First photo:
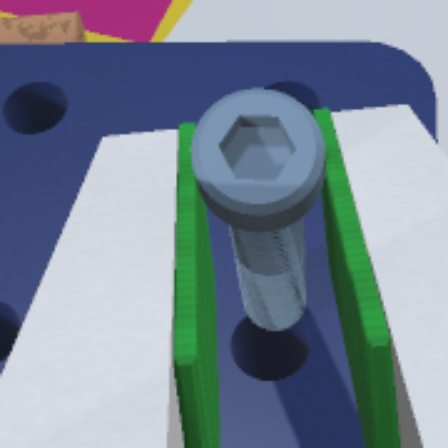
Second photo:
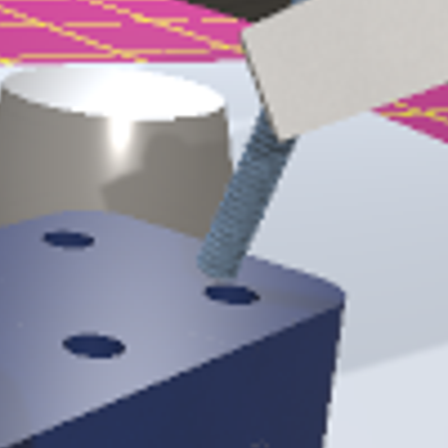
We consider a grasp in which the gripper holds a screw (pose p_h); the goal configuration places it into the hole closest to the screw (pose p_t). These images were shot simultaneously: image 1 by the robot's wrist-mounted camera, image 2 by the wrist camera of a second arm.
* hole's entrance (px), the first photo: (270, 344)
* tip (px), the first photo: (275, 300)
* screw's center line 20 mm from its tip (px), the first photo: (267, 236)
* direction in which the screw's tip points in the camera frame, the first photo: [0.12, 0.49, 0.86]
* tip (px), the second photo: (215, 269)
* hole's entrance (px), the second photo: (231, 294)
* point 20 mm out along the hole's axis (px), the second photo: (248, 144)
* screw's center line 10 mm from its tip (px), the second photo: (244, 203)
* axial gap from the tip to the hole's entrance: 2.4 mm
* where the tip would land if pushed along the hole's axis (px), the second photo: (213, 287)
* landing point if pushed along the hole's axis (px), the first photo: (277, 314)
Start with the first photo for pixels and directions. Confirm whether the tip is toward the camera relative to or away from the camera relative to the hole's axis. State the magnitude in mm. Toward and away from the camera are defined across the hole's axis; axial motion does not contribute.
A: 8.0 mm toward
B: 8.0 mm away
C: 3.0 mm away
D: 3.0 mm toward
C
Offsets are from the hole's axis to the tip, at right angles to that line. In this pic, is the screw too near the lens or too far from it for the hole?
Too far
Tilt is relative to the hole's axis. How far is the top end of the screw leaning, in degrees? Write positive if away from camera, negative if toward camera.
-17°
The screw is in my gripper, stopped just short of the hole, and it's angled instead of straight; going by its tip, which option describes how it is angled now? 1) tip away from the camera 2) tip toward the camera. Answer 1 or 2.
1
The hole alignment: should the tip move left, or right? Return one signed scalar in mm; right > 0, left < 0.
-1.2
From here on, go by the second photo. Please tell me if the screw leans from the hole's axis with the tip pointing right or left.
left
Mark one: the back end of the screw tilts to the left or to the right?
right
